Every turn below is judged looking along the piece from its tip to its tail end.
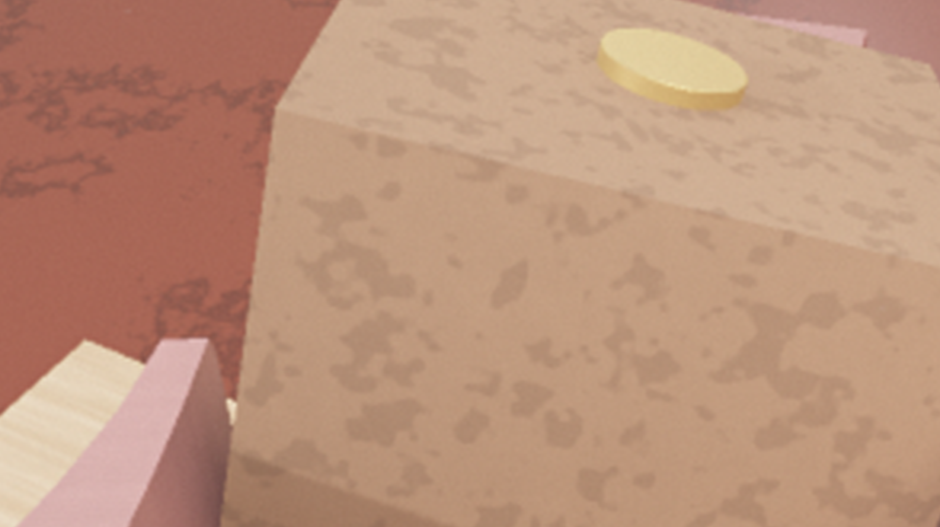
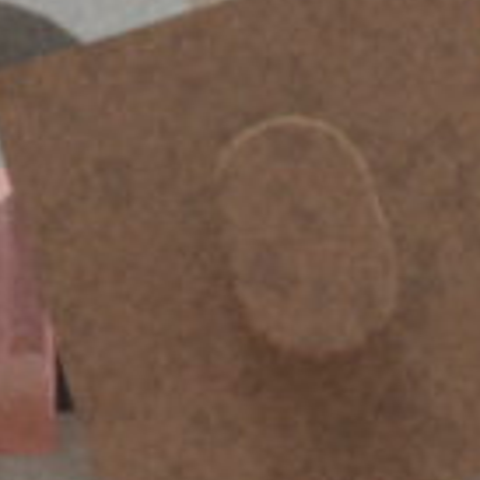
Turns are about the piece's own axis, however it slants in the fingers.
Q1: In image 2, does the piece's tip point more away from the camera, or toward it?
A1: toward

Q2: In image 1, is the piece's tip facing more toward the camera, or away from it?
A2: away

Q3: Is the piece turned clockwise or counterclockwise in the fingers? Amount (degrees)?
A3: counterclockwise, 16°

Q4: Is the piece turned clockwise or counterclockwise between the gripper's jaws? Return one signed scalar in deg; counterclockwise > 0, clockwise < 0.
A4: 16
